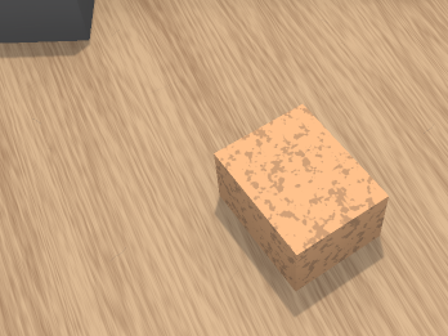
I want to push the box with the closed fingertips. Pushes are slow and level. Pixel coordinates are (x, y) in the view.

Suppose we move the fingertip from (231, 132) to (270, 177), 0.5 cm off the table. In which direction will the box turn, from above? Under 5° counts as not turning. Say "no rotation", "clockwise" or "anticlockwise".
no rotation
